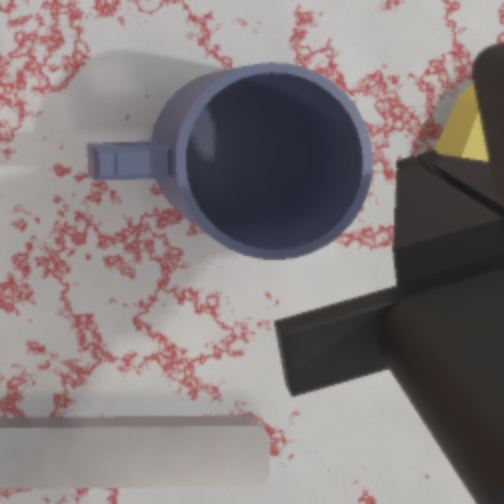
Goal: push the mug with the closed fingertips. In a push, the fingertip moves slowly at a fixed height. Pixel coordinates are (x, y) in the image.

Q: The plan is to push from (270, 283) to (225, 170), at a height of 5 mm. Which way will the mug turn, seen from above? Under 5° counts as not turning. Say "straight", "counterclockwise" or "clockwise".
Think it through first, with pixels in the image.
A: In the image, it goes mostly up.
The center of mass is at (231, 155). Projected to the push's height, it's at (218, 152).
The push's line passes through the center of mass.
Pushing up, through the center of mass, slides it with almost no turn.
Answer: straight
